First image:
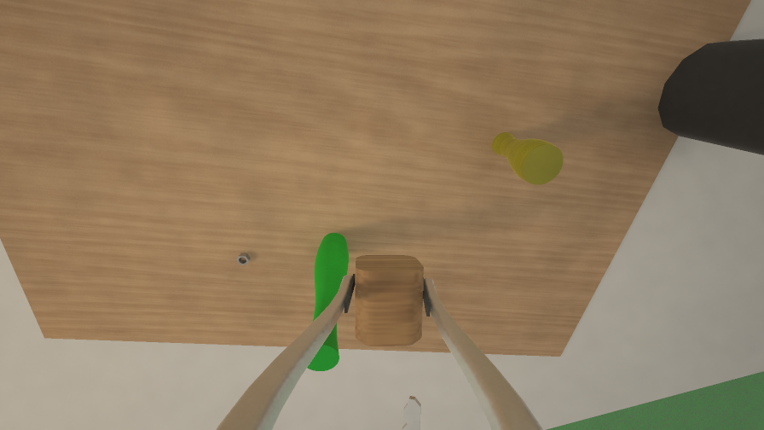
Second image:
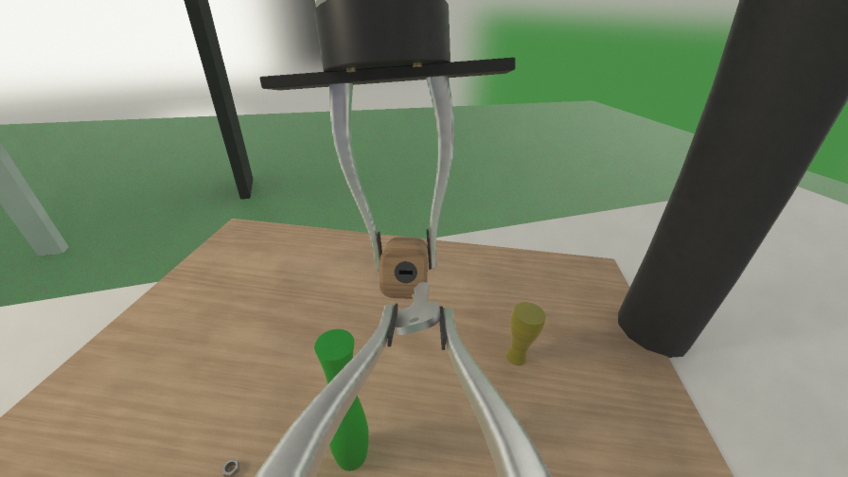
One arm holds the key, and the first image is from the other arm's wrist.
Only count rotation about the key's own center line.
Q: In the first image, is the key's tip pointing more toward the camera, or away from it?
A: toward

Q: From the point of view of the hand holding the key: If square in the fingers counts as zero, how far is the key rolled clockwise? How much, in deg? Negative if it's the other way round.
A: -20

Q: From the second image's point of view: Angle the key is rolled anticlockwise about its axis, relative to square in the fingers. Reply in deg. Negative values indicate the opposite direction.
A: 20
